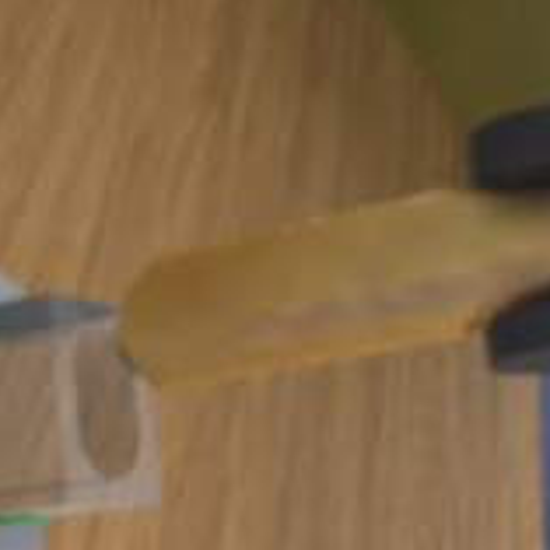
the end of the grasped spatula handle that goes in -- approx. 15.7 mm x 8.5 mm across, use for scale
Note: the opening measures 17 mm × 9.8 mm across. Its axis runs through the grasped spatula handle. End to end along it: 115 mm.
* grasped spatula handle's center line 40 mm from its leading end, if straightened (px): x=473, y=263

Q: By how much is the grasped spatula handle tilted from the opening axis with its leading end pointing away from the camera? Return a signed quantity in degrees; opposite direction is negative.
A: 1

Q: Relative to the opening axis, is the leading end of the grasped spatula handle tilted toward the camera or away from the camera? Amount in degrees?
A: away, 1 deg

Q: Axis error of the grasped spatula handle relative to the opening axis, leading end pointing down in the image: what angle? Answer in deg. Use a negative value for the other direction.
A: 1
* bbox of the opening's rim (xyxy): [72, 326, 140, 478]
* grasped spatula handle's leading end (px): x=134, y=327
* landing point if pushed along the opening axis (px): x=97, y=334
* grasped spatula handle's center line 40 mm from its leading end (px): x=470, y=259
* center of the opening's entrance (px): x=107, y=402

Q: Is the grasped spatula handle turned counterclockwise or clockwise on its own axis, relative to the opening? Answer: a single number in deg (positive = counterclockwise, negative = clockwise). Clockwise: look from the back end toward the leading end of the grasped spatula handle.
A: -26
